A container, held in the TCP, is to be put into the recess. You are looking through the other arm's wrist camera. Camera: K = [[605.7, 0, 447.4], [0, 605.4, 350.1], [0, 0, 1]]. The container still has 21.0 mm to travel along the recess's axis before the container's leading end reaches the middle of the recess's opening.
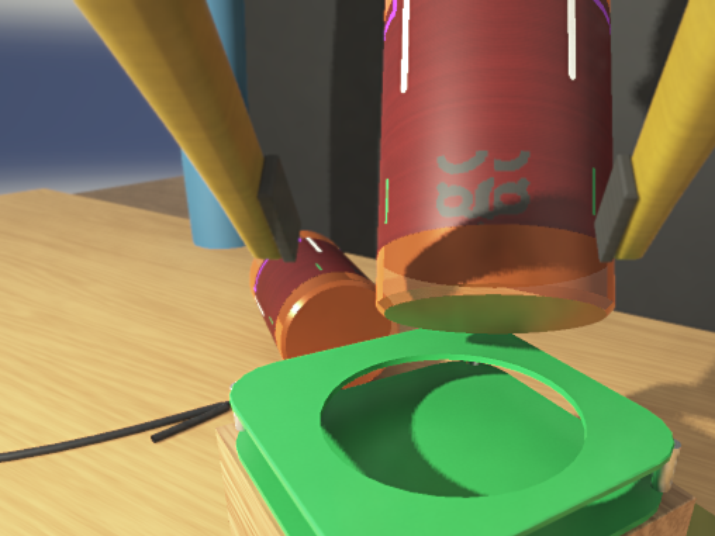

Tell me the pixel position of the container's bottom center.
[493, 317]
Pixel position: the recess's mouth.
[453, 411]
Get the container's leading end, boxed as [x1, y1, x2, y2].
[384, 294, 606, 333]
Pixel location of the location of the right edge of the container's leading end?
[604, 318]
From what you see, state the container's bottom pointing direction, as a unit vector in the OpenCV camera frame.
[-0.02, 0.99, -0.12]
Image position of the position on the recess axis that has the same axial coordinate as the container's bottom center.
[457, 337]
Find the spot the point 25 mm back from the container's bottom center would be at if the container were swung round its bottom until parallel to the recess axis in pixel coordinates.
[501, 223]
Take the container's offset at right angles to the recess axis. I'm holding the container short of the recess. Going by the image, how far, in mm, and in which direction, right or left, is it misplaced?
9 mm, right
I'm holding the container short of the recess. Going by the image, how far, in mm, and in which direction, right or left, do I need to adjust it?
9 mm, left
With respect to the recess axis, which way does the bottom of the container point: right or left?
right
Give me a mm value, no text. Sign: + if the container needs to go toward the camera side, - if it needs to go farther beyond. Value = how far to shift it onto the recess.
14
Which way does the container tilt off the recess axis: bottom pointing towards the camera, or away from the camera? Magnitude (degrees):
33° towards
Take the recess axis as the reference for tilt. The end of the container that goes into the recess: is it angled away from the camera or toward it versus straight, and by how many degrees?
Toward the camera, 33°
